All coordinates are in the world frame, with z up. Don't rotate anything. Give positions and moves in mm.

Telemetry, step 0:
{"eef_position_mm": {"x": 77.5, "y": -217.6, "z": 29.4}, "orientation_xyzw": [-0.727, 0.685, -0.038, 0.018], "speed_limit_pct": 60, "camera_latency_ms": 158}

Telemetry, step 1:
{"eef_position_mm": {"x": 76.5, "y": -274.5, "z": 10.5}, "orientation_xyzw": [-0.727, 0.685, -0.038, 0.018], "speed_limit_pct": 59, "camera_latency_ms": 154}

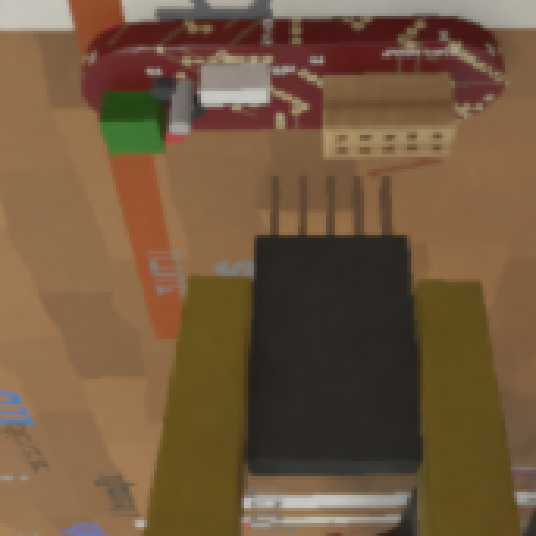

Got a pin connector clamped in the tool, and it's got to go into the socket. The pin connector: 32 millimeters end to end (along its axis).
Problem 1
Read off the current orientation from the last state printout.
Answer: [-0.727, 0.685, -0.038, 0.018]
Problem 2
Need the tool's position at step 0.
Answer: {"x": 77.5, "y": -217.6, "z": 29.4}
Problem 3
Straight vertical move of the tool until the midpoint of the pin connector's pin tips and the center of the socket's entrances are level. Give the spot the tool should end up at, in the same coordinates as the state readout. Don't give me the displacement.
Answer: {"x": 76.5, "y": -274.5, "z": -1.4}
